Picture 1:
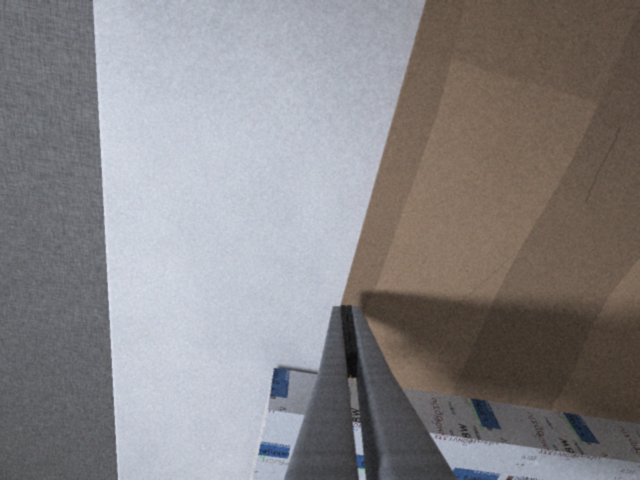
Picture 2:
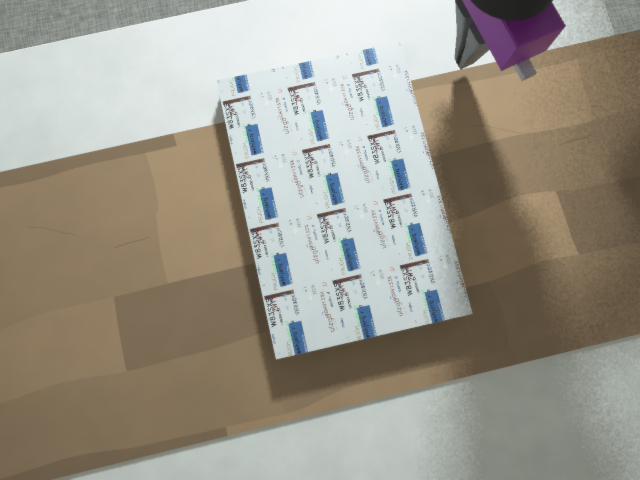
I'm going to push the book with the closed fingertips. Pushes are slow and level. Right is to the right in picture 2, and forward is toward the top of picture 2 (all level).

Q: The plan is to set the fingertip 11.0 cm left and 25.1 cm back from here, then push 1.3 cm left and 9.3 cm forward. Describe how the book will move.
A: It slides, and turns clockwise by about 10° (seen from above).
